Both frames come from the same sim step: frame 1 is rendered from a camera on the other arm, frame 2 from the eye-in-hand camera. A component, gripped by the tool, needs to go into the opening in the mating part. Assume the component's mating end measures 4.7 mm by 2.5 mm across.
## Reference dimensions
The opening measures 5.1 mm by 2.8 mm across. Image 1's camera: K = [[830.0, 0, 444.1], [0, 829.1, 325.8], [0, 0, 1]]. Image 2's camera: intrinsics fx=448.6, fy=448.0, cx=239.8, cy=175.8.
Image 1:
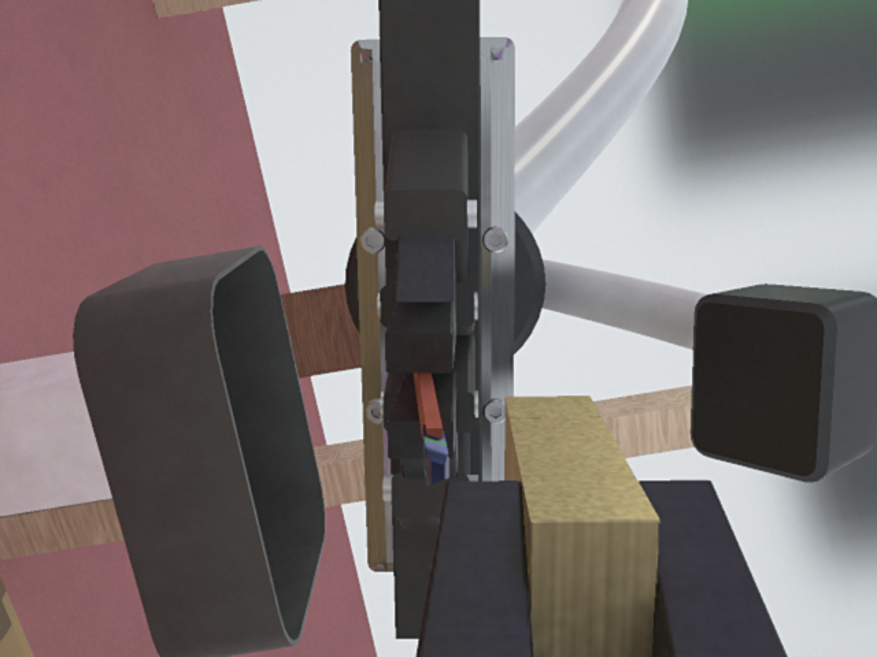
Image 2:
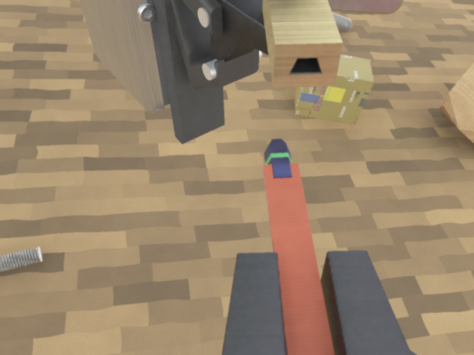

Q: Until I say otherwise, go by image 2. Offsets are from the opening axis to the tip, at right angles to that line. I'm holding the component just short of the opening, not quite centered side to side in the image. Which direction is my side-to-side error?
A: Leftward.

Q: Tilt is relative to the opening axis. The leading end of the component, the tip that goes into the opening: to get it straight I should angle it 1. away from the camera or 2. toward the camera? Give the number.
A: 1

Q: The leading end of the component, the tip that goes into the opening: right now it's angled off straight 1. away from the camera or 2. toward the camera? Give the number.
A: 2

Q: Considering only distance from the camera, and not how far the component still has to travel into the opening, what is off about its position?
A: It is too far from the camera
